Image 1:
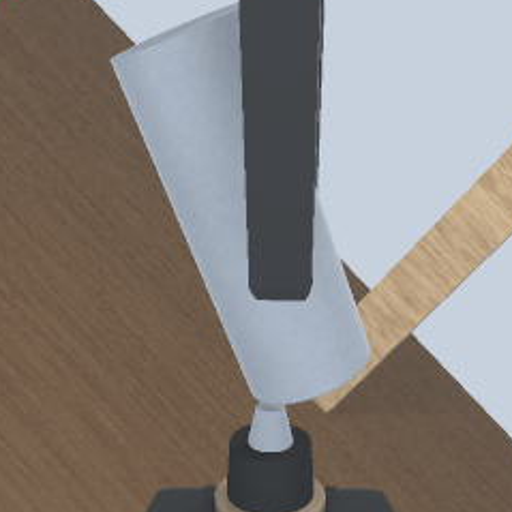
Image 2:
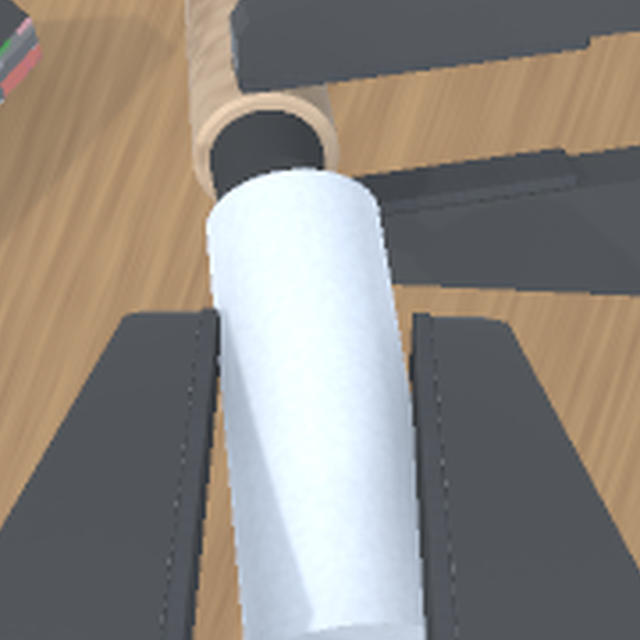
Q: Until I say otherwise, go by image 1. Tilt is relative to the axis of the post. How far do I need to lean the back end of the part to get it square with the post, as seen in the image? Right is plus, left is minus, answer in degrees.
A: 20°
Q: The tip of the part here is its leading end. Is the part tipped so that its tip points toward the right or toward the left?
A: Its tip points toward the right.
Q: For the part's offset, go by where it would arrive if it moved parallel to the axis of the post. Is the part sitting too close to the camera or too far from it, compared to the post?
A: Too close
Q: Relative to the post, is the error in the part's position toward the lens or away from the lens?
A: Toward the lens
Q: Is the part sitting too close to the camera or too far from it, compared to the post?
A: Too close
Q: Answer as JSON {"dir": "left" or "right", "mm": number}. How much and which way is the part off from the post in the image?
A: {"dir": "right", "mm": 5.0}
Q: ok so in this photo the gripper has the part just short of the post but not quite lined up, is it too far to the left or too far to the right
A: too far to the right
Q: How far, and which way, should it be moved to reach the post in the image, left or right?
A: 5.0 mm left
